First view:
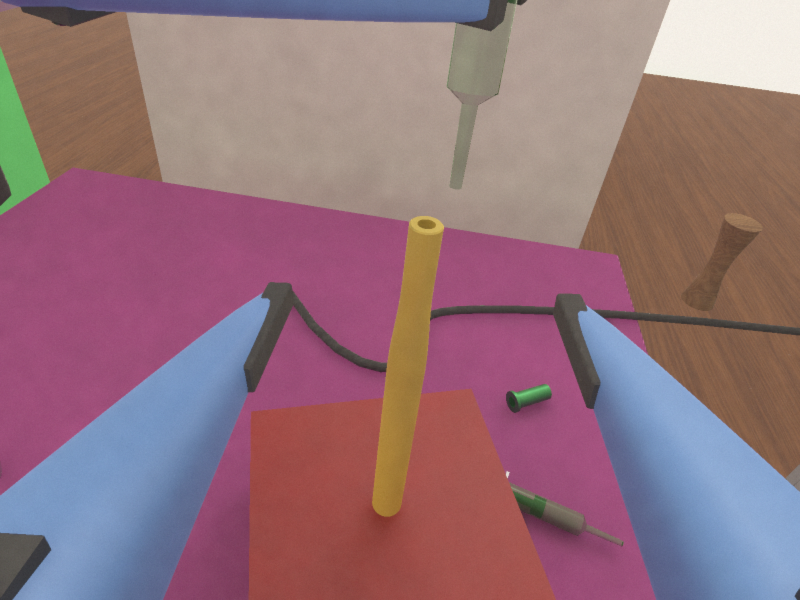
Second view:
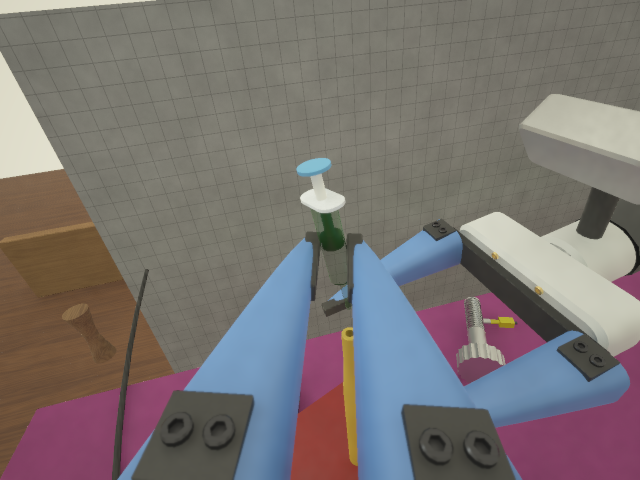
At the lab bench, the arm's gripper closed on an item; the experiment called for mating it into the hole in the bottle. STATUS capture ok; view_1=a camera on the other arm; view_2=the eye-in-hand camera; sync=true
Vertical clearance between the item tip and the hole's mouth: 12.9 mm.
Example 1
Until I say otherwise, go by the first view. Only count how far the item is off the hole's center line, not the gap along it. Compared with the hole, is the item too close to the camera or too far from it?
Too close
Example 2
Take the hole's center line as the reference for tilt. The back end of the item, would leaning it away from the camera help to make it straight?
No
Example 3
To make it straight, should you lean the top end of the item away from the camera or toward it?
toward
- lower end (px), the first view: (455, 187)
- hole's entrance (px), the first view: (426, 224)
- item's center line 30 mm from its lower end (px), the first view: (478, 54)
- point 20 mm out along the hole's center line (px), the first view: (436, 152)
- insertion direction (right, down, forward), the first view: [-0.09, 0.77, 0.63]
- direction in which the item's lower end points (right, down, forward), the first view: [-0.11, 0.84, 0.52]
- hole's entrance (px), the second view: (349, 333)
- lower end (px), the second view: (349, 308)
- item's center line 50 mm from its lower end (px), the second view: (330, 232)
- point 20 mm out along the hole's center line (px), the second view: (348, 306)
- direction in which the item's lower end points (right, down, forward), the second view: [0.22, 0.80, 0.55]
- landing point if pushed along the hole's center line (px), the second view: (350, 324)
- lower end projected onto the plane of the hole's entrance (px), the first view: (447, 231)
